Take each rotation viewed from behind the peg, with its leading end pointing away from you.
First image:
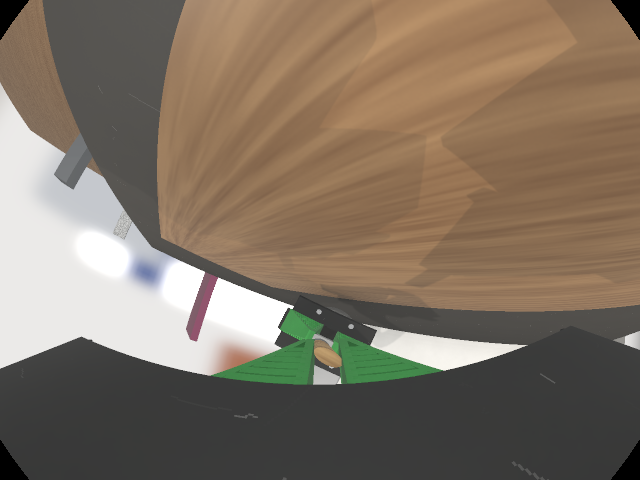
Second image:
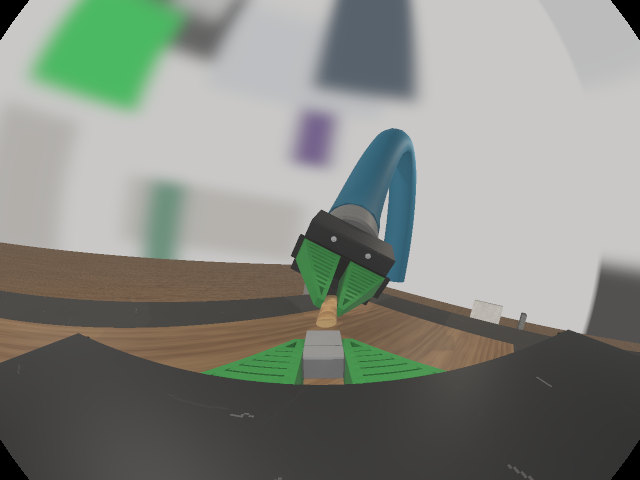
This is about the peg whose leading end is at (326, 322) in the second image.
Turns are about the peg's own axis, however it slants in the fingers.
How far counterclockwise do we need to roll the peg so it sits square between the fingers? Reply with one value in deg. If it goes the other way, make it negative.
32
